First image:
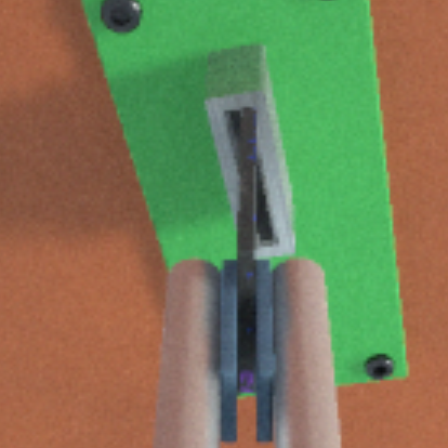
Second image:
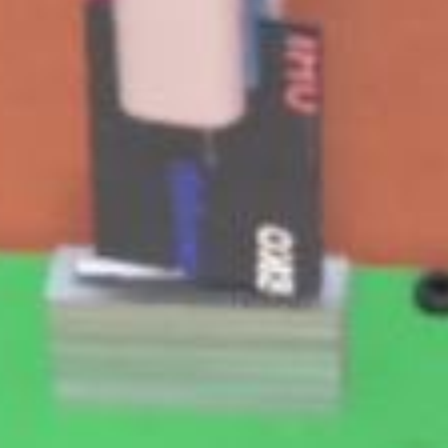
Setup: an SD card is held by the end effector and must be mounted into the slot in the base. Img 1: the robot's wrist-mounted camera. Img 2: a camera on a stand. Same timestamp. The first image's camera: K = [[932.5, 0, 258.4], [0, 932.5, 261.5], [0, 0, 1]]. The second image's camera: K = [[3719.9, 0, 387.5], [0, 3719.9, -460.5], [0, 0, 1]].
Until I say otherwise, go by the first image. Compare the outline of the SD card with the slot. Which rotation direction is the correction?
Counterclockwise
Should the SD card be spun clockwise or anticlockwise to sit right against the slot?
anticlockwise
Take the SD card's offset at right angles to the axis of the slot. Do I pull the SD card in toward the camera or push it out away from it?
Push it out away from the camera, 1 mm.
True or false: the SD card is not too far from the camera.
True
